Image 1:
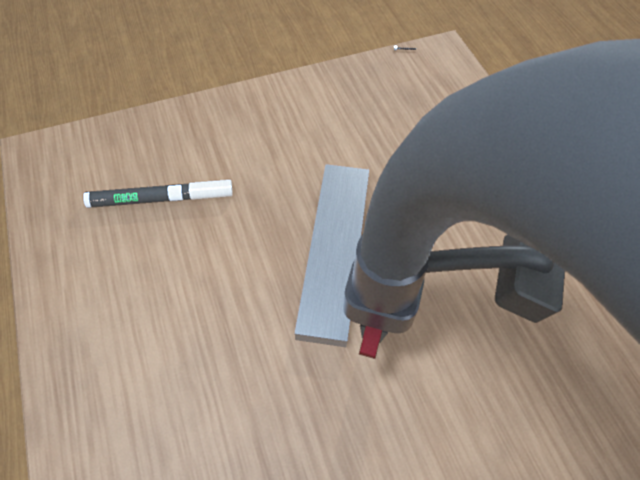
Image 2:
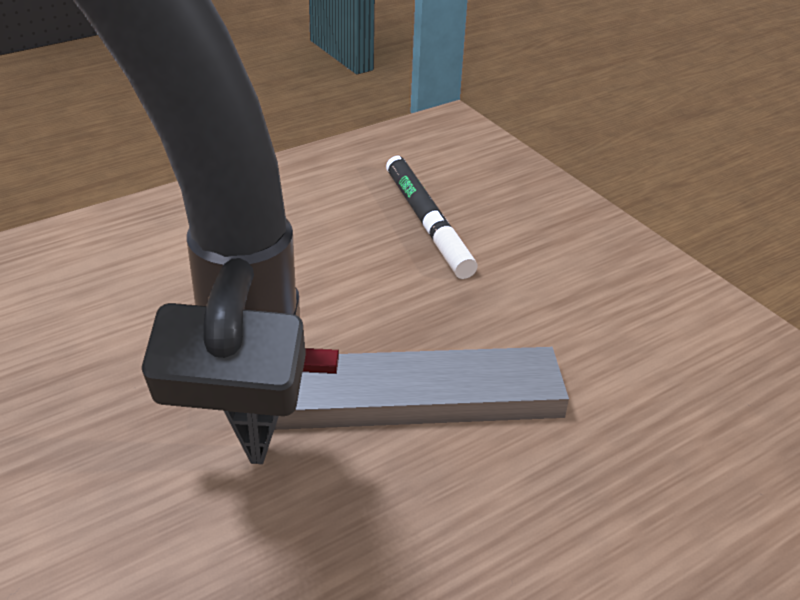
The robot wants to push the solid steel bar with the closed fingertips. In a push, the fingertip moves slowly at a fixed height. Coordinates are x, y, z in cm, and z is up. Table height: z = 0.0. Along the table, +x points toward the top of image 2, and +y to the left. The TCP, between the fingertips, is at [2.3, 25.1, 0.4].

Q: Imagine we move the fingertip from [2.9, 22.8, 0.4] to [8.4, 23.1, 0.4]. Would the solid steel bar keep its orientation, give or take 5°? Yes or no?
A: No
